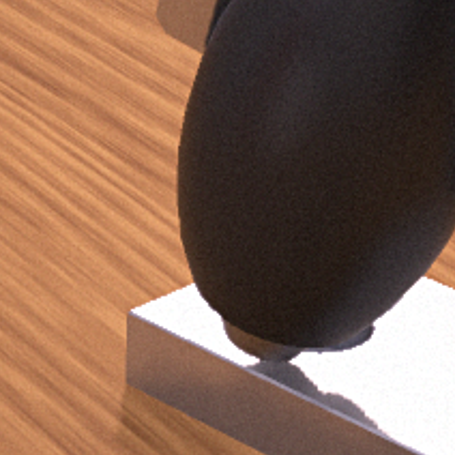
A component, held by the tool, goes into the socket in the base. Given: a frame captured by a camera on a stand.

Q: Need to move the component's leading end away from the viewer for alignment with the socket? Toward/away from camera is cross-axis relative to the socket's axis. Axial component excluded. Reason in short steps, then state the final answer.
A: Tip at [263, 336], socket at [311, 324]
Gap along the axis ≈ 2.6 mm
Pushed straight in, it lands at [262, 357]
Its miss has a component of 36.3 px toward the viewer
Scale that way ≈ 4.18 px/mm
Offset = 36.3 / 4.18 = 8.7 mm
So: yes

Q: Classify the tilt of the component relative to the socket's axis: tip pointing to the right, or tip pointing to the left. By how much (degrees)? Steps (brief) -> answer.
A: Tip at [263, 336]
30 mm back along its center line: [342, 109]
If it were straight, that would be at [276, 82]
The difference has a component of 67.1 px to the right
At about 9.75 px/mm, that's 67.1 / 9.75 = 6.9 mm
Its top leans asin(6.9 / 30) = 13° that way, so its tip points to the left
So: 13° left

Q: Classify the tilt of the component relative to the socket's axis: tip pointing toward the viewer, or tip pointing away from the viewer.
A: away

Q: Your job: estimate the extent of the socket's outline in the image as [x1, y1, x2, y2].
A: [251, 297, 372, 352]

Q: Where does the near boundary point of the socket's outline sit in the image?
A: [310, 351]
